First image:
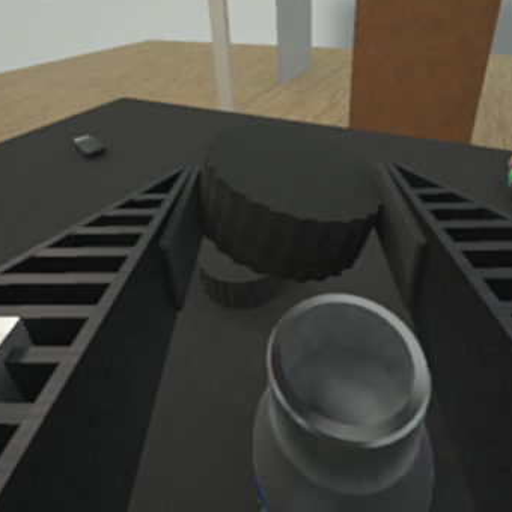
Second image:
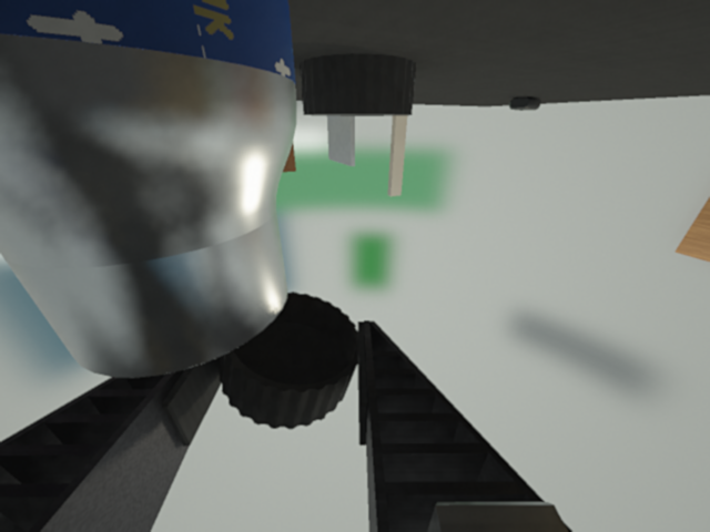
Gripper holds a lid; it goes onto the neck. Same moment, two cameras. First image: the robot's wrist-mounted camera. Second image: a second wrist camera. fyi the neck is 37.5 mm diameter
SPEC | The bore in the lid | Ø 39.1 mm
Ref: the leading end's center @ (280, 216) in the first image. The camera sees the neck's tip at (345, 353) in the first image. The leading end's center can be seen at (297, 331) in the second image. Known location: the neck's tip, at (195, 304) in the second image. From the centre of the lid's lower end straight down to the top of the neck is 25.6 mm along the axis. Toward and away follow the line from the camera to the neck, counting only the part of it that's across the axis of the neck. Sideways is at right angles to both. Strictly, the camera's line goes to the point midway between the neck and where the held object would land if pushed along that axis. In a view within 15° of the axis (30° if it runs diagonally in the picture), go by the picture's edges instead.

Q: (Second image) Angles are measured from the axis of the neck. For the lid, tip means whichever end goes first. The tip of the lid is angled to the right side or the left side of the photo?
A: It is angled to the right side.
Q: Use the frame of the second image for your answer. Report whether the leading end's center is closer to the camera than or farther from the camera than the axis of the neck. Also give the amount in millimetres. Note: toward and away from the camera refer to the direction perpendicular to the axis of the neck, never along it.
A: farther, 11.9 mm
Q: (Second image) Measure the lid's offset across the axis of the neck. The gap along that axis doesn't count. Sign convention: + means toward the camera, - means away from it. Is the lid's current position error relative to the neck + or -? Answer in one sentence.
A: The error is -.
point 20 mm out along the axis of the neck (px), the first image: (350, 292)
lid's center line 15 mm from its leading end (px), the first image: (295, 167)
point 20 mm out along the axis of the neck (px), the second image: (219, 370)
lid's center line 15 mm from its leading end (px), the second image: (289, 363)
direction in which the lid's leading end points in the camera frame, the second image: [0.27, -0.85, -0.44]
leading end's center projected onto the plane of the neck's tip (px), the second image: (287, 260)
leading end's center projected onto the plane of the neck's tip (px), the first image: (282, 289)
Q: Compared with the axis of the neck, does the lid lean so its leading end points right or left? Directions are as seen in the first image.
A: left
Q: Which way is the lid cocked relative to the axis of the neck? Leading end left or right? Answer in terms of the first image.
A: left
